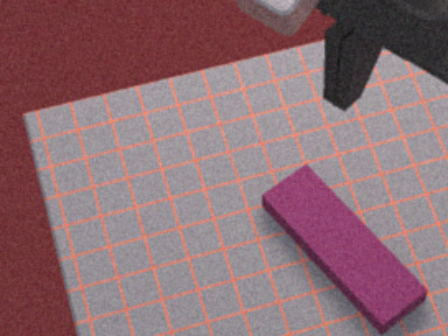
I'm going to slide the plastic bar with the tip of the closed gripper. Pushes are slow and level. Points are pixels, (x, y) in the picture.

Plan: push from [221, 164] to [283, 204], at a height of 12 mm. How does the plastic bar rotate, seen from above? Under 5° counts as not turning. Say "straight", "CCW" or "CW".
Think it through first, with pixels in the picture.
In the picture, it goes mostly right.
The center of mass is at [342, 247].
The push's line passes through the center of mass.
Pushing right, through the center of mass, slides it with almost no turn.
Answer: straight
